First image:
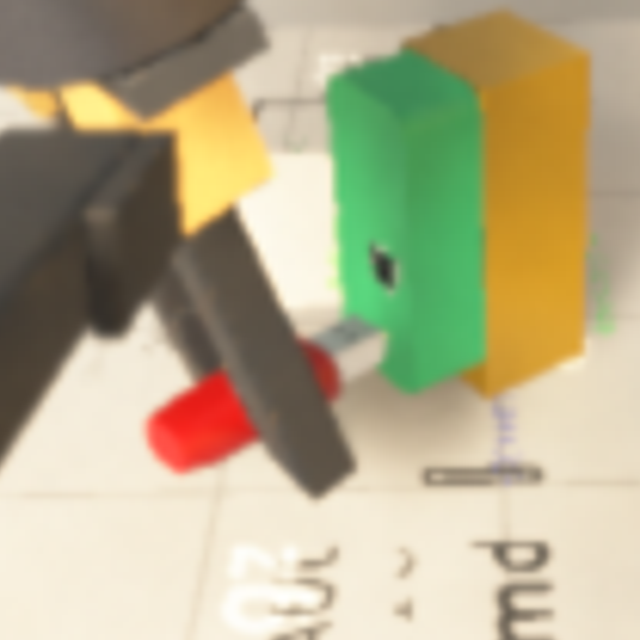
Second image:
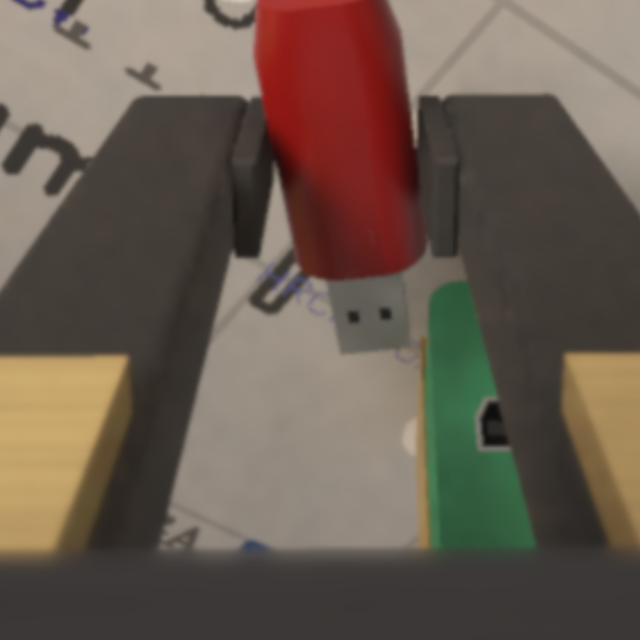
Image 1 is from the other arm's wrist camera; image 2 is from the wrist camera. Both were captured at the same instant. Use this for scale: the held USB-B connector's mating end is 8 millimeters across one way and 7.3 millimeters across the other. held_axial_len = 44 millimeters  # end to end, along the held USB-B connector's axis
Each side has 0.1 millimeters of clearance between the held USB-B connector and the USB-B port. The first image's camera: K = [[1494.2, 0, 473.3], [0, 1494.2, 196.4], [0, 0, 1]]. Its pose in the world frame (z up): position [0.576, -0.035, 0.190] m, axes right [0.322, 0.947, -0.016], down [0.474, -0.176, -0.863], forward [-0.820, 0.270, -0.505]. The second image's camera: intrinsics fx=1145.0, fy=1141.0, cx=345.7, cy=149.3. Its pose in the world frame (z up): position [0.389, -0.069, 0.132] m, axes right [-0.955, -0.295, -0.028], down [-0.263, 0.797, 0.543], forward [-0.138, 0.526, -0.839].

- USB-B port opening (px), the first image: (382, 268)
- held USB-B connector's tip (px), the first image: (370, 338)
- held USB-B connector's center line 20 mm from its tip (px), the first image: (281, 385)
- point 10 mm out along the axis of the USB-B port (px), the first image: (338, 286)
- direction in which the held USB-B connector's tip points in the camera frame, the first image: [0.72, -0.34, 0.60]
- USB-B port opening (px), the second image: (514, 423)
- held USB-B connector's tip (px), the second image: (375, 330)
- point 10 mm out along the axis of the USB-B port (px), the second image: (521, 362)
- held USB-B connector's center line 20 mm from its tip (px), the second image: (351, 190)
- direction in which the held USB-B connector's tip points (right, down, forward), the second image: [0.14, 0.82, 0.55]
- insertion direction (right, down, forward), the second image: [0.00, 0.84, 0.54]
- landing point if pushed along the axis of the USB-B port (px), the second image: (374, 416)
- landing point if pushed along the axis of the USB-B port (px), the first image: (433, 311)

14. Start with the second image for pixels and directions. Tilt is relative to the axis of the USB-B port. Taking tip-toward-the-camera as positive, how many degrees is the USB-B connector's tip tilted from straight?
-2 degrees

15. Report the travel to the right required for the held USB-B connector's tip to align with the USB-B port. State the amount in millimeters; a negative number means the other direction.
17

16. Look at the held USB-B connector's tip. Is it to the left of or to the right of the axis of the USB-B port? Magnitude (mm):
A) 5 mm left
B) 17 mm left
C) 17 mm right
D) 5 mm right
B

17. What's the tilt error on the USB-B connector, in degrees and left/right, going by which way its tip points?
7° right

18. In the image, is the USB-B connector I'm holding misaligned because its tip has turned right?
Yes

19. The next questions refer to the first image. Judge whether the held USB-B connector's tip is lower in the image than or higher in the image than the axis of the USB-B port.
lower
